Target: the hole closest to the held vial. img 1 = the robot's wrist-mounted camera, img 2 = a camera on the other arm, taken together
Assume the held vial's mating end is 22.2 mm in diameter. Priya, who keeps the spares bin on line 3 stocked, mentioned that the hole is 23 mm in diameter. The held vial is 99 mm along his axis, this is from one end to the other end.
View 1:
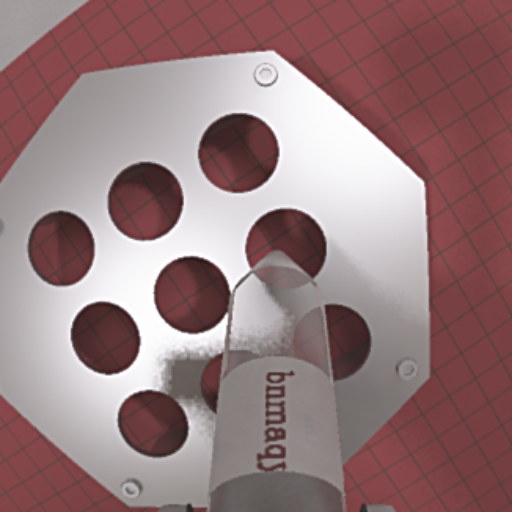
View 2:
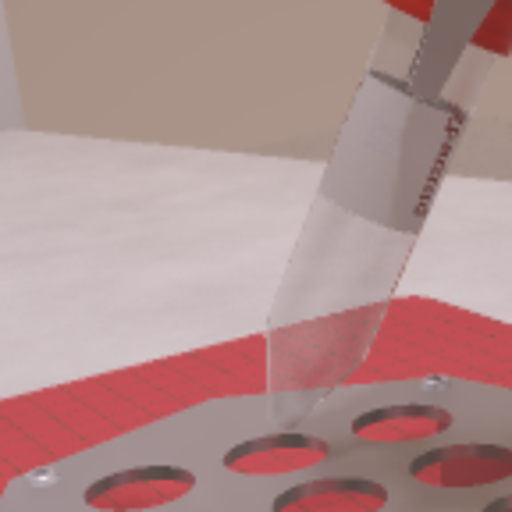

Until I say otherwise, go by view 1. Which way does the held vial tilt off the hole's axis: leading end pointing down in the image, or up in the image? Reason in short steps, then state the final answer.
Leading end at (276, 259)
50 mm back along its center line: (276, 401)
If it were straight, that would be at (269, 284)
The difference has a component of 125.4 px down in the image
At about 5.37 px/mm, that's 125.4 / 5.37 = 23.4 mm
Its rear end leans asin(23.4 / 50) = 28° that way, so its leading end points up in the image
Answer: up
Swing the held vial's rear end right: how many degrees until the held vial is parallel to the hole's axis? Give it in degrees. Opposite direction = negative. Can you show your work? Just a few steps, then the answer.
Leading end at (276, 259)
50 mm back along its center line: (276, 401)
If it were straight, that would be at (269, 284)
The difference has a component of 5.8 px right
At about 5.56 px/mm, that's 5.8 / 5.56 = 1.0 mm
Its rear end leans asin(1.0 / 50) = 1° that way, so its leading end points left
Answer: -1
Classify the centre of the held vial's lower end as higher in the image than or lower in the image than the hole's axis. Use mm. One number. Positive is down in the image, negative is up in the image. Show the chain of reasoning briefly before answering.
Leading end at (276, 259), hole at (286, 248)
Gap along the axis ≈ 8.1 mm
Pushed straight in, it lands at (277, 256)
Its miss has a component of 7.8 px down in the image
Scale that way ≈ 3.56 px/mm
Offset = 7.8 / 3.56 = 2.2 mm
Answer: 2.2
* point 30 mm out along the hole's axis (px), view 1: (285, 257)
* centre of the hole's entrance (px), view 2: (276, 453)
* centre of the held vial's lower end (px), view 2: (280, 421)
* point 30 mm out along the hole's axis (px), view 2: (258, 320)
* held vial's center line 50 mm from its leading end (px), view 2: (371, 205)
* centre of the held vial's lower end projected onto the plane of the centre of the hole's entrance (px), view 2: (285, 457)
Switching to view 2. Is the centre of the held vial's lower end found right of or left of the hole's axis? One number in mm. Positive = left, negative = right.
-1.8
